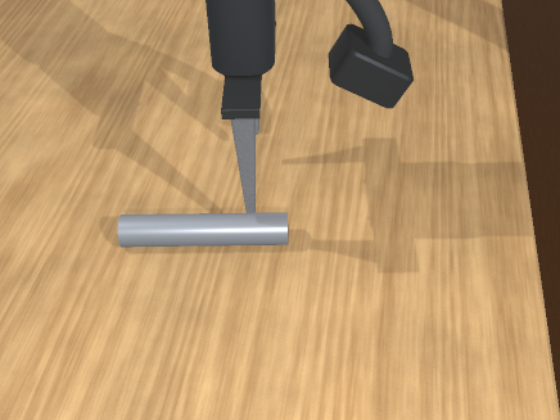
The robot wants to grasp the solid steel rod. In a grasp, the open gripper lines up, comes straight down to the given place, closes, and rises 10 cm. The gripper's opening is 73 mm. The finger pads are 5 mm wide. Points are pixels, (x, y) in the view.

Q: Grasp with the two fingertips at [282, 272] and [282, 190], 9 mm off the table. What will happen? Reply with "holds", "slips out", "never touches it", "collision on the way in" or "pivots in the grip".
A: holds
